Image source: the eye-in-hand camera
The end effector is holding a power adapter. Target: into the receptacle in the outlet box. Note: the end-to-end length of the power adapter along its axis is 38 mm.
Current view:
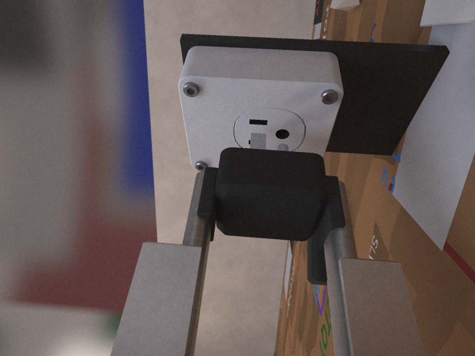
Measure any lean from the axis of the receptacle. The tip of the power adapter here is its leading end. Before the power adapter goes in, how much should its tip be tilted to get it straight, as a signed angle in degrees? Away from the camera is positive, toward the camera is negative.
-3°

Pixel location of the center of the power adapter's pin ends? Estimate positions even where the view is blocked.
[269, 145]

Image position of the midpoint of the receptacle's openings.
[269, 133]

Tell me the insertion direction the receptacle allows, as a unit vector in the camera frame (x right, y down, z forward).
[0.08, -0.79, 0.61]

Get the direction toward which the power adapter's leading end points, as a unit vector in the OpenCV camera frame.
[0.07, -0.76, 0.64]

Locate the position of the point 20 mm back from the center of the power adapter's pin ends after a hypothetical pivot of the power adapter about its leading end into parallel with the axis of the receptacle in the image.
[268, 182]

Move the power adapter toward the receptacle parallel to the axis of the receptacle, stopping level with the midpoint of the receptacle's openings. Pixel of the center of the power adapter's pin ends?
[269, 134]
